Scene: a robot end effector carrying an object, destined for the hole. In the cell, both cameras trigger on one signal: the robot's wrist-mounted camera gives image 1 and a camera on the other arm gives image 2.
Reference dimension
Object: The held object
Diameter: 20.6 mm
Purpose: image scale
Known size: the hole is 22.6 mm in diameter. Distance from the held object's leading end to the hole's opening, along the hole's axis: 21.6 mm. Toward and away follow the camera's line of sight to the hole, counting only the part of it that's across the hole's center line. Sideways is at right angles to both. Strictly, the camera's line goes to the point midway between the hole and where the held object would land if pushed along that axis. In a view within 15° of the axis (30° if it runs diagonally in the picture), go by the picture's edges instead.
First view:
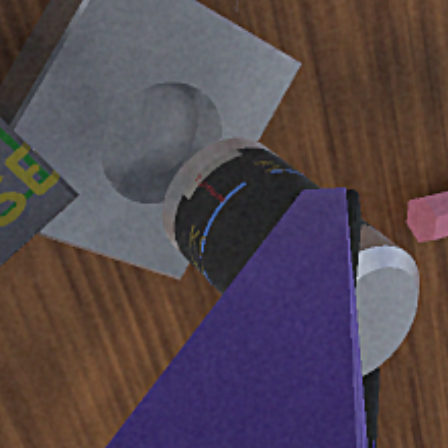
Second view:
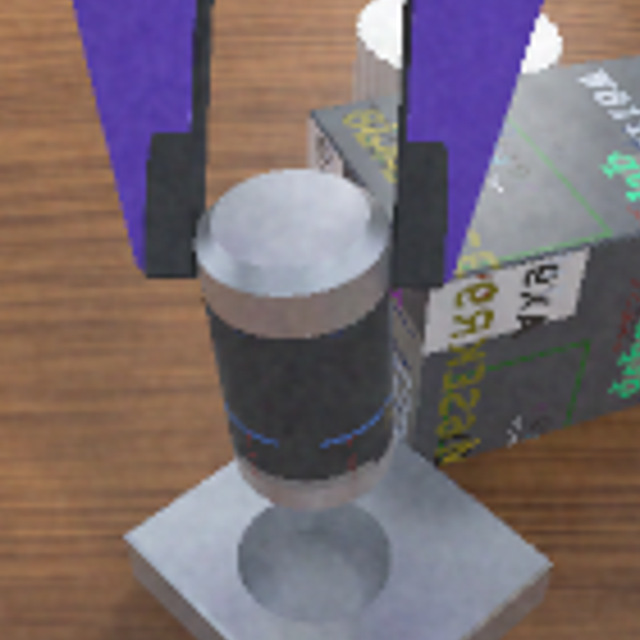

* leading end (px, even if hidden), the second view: (315, 455)
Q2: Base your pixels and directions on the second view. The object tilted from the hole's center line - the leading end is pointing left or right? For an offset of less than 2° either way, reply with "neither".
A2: right
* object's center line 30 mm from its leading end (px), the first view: (326, 287)
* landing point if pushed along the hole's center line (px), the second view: (314, 549)
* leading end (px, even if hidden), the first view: (217, 192)
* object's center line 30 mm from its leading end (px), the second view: (296, 283)
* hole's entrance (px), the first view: (164, 143)
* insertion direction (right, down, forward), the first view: [-0.64, -0.30, 0.71]
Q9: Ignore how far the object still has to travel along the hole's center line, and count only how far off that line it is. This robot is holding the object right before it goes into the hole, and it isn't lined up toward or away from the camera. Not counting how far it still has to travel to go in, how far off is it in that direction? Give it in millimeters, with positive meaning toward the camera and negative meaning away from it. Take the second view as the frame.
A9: -1.3 mm
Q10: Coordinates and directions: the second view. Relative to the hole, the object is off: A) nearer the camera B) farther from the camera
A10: B
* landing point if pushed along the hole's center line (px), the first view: (157, 146)
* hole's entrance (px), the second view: (314, 556)
